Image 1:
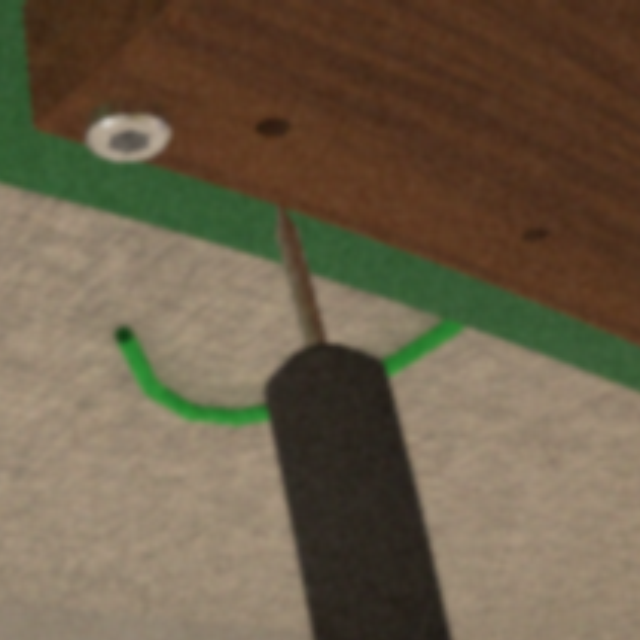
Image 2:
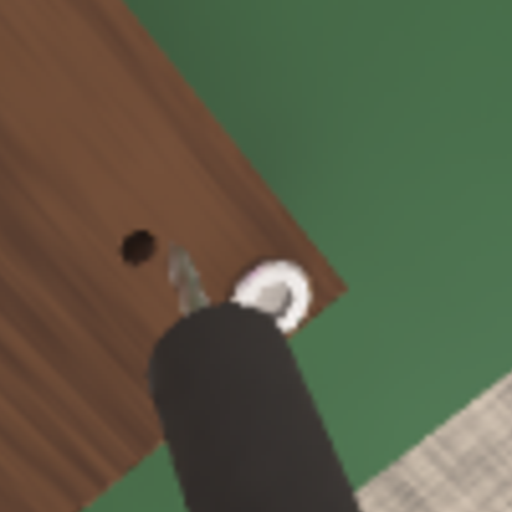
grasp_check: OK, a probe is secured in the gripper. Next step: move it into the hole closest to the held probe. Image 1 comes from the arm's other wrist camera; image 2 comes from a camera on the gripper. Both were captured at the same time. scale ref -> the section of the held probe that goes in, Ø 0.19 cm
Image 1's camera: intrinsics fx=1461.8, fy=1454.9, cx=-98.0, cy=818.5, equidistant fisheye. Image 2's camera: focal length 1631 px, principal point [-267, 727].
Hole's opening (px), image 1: [273, 128]
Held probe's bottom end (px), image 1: [279, 206]
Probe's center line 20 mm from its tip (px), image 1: [330, 404]
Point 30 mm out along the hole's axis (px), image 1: [321, 457]
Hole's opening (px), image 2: [138, 248]
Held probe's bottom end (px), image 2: [171, 243]
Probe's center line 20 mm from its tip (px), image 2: [221, 377]
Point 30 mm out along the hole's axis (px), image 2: [259, 394]
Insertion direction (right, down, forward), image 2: [-0.07, -0.57, 0.82]
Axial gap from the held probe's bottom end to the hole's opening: 6.2 mm
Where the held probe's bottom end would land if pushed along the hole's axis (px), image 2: [149, 218]
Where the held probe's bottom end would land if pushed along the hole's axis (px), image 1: [269, 144]

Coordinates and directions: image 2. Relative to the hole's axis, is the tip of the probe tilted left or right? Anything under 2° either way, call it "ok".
Right

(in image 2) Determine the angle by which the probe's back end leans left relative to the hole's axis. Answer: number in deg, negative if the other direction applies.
5.1

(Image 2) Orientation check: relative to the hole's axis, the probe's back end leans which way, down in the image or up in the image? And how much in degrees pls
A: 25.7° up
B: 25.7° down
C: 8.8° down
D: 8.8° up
C

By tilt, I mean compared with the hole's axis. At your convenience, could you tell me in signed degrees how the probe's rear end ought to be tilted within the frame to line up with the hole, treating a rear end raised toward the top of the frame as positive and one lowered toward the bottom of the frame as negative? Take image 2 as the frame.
+8.8°

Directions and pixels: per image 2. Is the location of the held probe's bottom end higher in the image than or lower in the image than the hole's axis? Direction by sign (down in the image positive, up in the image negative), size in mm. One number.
-2.6

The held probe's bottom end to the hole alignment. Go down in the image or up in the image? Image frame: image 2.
Down
